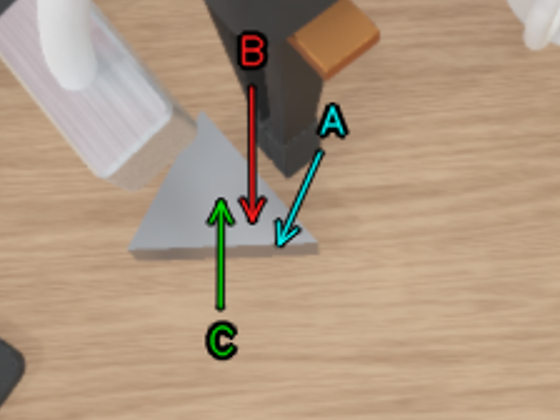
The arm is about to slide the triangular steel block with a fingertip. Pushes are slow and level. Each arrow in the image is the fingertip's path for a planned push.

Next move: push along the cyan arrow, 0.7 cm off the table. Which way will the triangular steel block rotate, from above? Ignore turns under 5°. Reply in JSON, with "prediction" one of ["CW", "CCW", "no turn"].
{"prediction": "CW"}
